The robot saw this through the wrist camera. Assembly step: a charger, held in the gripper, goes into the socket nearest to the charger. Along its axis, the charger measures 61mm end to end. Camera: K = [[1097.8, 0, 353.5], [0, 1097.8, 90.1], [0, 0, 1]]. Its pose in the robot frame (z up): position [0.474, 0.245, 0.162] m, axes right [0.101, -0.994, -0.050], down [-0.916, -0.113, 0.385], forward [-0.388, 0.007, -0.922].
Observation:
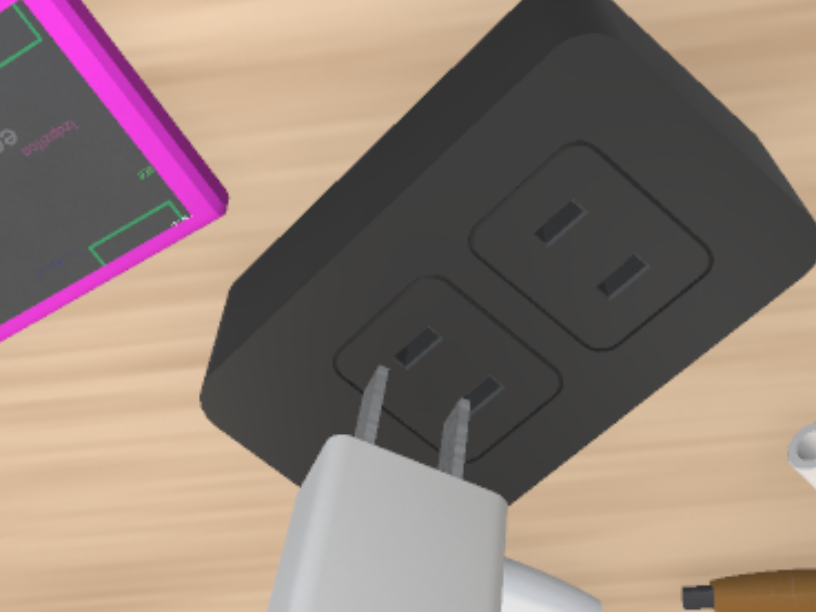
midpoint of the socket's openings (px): (447, 372)
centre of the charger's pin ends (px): (417, 394)
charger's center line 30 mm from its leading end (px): (387, 580)
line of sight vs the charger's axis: 48°
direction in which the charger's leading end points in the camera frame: [0.17, -0.52, 0.83]
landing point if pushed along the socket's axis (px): (416, 371)
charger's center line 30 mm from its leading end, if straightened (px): (417, 554)
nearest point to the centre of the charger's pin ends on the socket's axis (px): (448, 396)
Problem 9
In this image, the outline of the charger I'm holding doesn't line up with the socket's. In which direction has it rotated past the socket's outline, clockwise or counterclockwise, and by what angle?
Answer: Counterclockwise, 20°.
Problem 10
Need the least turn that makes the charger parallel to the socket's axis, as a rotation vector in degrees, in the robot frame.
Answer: [6, 10, 0]
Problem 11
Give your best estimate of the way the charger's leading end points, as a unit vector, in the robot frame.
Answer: [0.17, -0.10, -0.98]
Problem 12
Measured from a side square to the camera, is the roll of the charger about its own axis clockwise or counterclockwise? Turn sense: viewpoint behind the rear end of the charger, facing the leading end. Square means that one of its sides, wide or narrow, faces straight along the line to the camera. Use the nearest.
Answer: clockwise
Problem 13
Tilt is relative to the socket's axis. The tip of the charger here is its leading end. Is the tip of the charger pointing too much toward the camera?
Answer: Yes
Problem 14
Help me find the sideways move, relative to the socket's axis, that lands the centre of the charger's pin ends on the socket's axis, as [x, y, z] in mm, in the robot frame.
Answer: [0.3, -4.6, 0.0]
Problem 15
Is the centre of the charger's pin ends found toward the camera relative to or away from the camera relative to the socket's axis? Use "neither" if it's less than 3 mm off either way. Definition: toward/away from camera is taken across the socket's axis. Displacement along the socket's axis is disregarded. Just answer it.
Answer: neither
